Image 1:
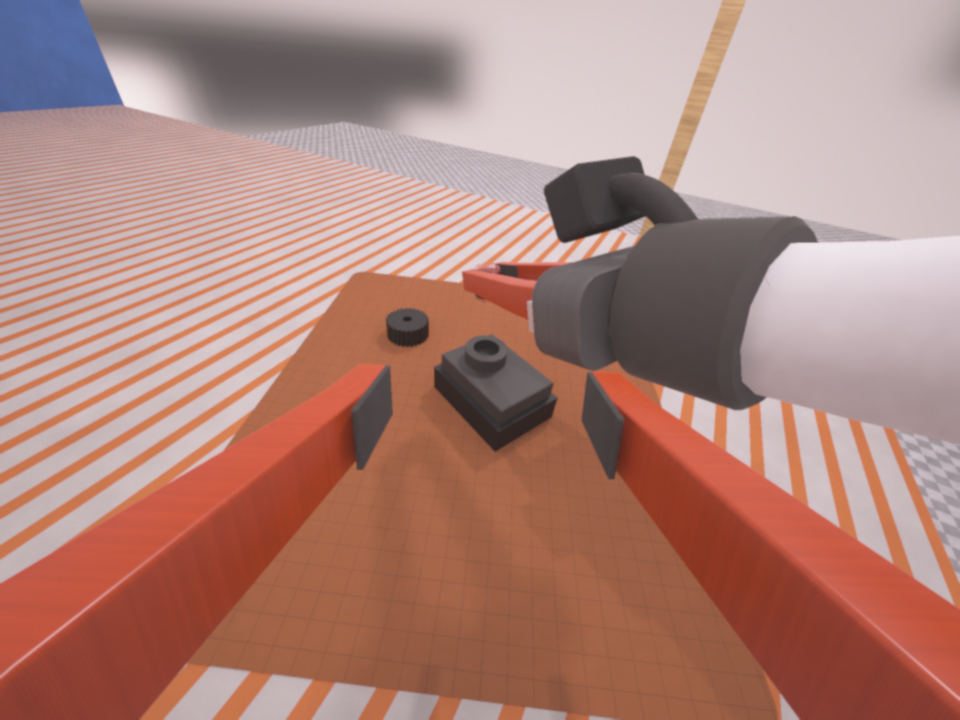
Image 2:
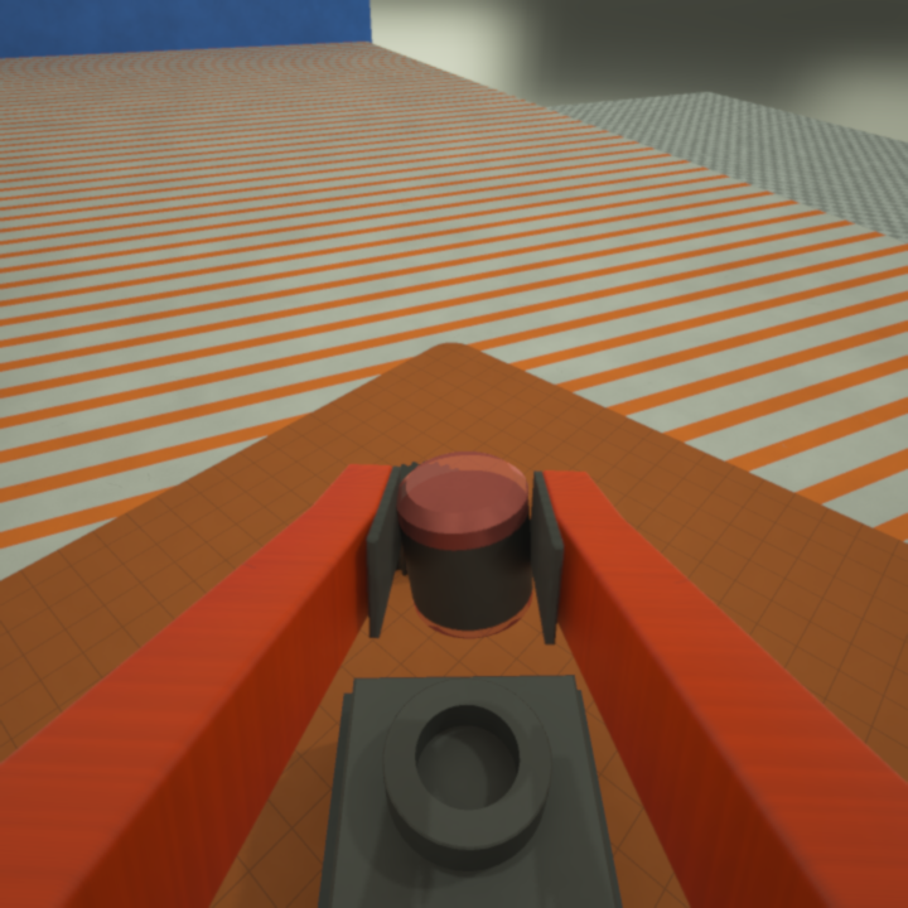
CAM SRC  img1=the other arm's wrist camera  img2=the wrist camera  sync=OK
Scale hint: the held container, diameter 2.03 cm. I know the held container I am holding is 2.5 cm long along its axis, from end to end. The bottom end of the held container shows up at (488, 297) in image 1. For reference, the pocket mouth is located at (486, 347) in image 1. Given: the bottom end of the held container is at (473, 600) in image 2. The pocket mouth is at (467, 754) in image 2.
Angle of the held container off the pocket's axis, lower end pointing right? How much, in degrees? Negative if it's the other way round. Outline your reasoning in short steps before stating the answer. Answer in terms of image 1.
Lower end at (488, 297)
20 mm back along its center line: (486, 273)
If it were straight, that would be at (491, 273)
The difference has a component of 4.6 px left
At about 1.36 px/mm, that's 4.6 / 1.36 = 3.4 mm
Its tail end leans asin(3.4 / 20) = 10° that way, so its lower end points right
Answer: 10

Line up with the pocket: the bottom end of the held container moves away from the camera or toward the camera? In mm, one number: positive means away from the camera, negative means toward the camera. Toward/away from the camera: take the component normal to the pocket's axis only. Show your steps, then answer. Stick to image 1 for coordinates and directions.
Image 1: lower end at (488, 297), pocket at (486, 347)
Image 2: lower end at (473, 600), pocket at (467, 754)
Let g be the gap along the axis, d the offset away from image 1's camera, and s the offset to the right in image 1
s ≈ -3.0 mm
In image 1 it looks 38.6 mm out along the axis: 0.79 g + 0.61 d = 38.6
In image 2 it looks -0.3 mm across the axis (right is positive): 0.61 d + 0.79 s = -0.3
Solving: g = 46.2 mm, d = 3.4 mm
Answer: -3.4

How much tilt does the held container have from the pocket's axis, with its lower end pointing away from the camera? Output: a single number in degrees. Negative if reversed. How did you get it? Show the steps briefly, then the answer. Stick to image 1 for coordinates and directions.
Lower end at (488, 297)
20 mm back along its center line: (486, 273)
If it were straight, that would be at (491, 273)
The difference has a component of 0.3 px away from the camera
At about 0.63 px/mm, that's 0.3 / 0.63 = 0.5 mm
Its tail end leans asin(0.5 / 20) = 1° that way, so its lower end points toward the camera
Answer: -1
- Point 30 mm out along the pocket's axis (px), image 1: (490, 317)
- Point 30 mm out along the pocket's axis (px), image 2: (471, 676)
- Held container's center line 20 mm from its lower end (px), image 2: (462, 506)
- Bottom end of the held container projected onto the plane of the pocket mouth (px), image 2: (467, 733)
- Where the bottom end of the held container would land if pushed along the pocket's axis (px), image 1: (483, 344)
